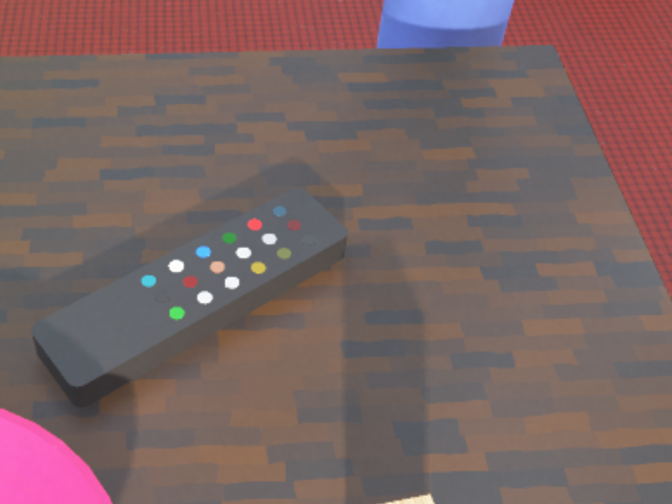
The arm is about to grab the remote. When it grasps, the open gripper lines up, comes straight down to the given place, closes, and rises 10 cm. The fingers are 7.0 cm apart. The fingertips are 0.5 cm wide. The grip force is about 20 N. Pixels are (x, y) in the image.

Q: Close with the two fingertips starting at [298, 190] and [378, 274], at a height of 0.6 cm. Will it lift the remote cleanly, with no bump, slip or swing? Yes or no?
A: No
